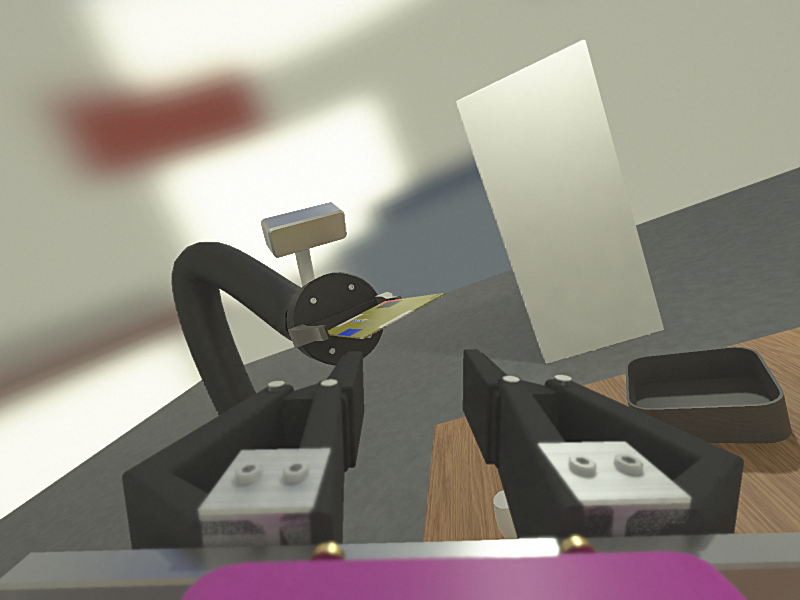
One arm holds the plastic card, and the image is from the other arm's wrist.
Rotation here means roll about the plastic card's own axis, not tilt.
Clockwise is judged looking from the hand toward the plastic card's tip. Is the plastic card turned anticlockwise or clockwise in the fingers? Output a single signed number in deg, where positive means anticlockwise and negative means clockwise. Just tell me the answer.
-5
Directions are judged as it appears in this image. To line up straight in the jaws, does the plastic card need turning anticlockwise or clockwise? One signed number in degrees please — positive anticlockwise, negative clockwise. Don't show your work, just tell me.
-5
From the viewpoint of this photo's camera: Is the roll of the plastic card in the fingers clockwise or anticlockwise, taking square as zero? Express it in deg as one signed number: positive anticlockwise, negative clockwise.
+5
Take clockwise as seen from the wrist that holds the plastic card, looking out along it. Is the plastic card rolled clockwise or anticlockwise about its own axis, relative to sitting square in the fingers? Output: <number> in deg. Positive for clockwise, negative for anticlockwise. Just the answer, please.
+5
